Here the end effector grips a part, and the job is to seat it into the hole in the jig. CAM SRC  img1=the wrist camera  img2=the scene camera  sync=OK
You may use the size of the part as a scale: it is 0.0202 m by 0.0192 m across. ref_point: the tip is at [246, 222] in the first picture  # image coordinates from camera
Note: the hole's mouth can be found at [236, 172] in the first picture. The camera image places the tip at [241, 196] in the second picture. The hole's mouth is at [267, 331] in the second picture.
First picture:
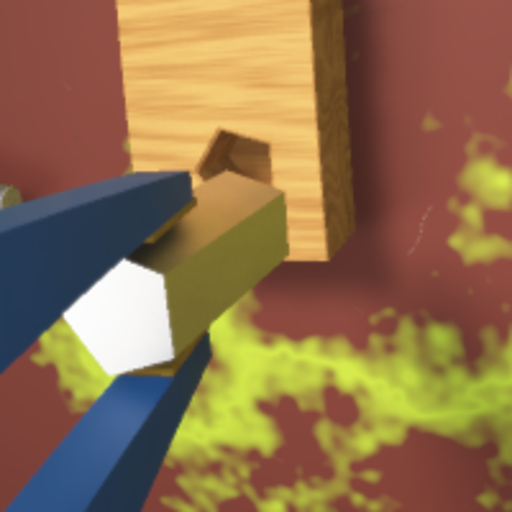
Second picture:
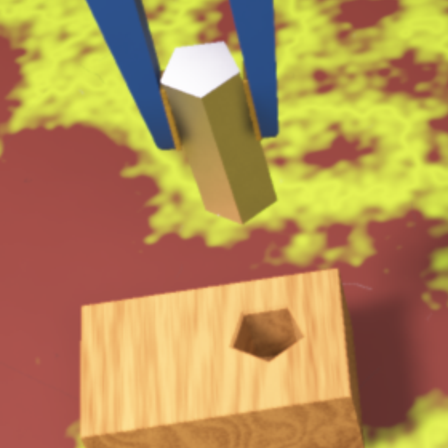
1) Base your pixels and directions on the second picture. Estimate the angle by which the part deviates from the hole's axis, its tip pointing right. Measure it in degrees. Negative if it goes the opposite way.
1
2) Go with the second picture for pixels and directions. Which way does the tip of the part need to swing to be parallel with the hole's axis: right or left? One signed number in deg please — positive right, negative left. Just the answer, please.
-1
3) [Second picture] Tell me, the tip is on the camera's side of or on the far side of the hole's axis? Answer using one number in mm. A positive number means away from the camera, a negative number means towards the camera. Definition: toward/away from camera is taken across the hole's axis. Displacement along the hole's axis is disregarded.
17
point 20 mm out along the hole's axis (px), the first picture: [202, 194]
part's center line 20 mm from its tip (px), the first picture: [201, 253]
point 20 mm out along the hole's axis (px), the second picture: [253, 285]
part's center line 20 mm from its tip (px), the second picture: [225, 146]
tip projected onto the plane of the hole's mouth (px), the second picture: [267, 287]
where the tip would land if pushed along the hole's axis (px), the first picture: [304, 174]
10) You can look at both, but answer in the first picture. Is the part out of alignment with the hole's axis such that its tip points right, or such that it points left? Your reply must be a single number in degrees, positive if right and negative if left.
2
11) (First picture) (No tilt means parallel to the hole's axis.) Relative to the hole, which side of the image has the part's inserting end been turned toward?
Right
